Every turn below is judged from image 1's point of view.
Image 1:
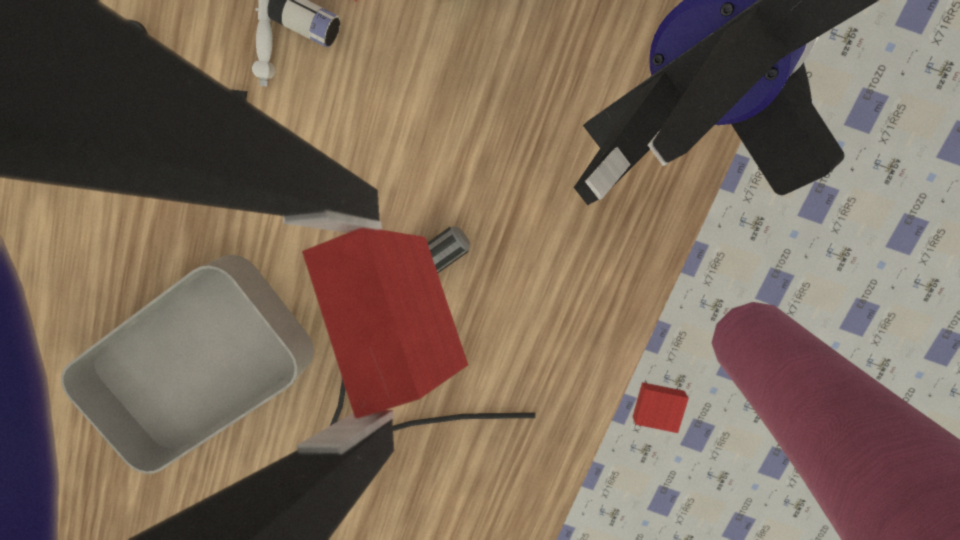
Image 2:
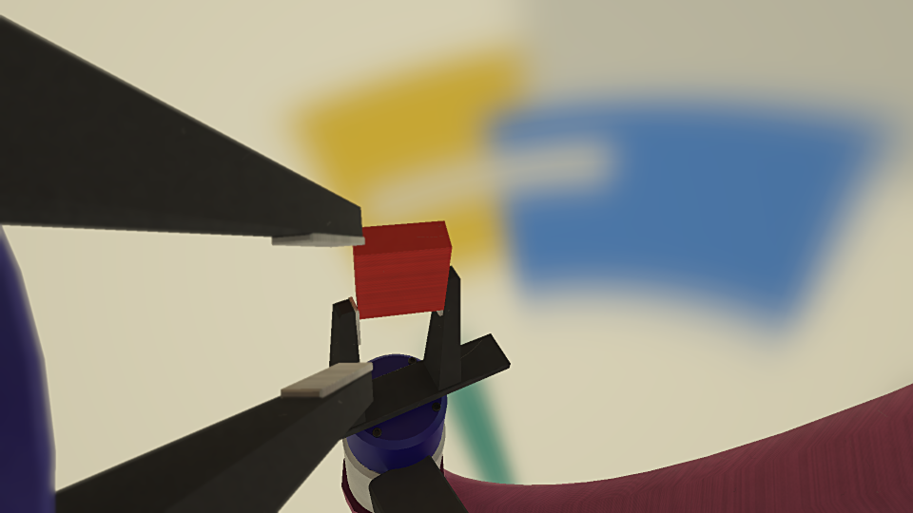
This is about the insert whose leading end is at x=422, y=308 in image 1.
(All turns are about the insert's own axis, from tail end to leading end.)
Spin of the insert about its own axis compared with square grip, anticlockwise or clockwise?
anticlockwise
